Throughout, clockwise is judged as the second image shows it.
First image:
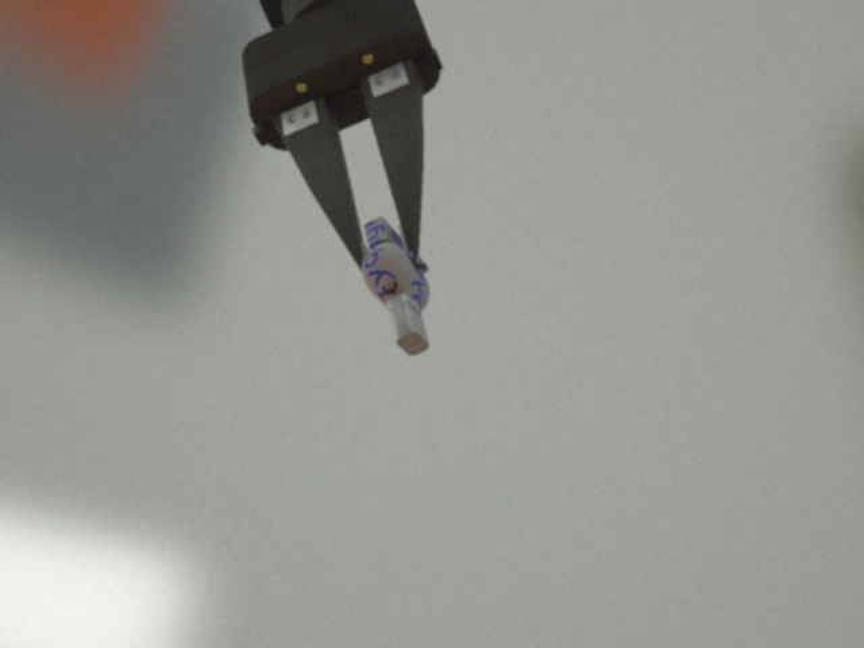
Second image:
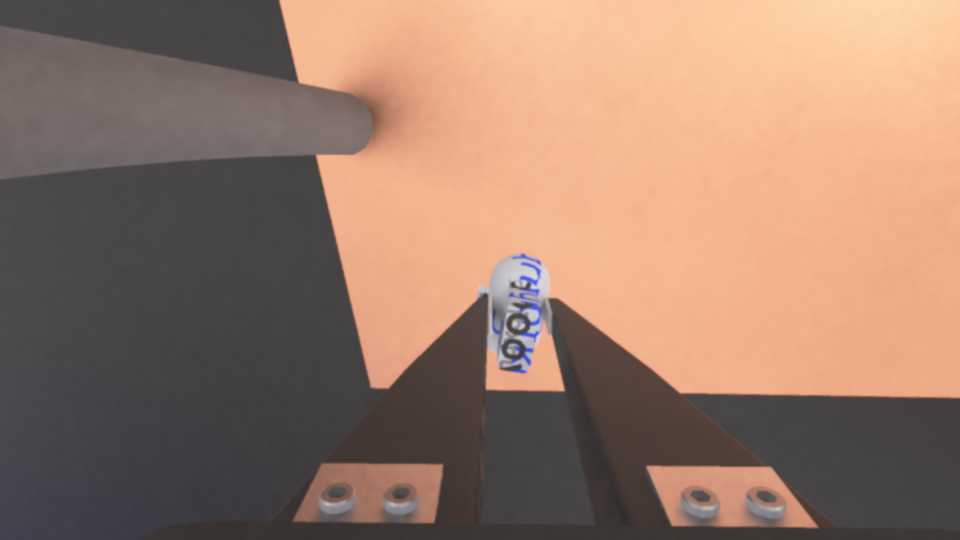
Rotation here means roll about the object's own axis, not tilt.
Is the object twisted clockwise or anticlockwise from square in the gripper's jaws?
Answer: clockwise
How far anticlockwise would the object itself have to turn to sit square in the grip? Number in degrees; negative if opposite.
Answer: 10
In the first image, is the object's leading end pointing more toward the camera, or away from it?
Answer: toward
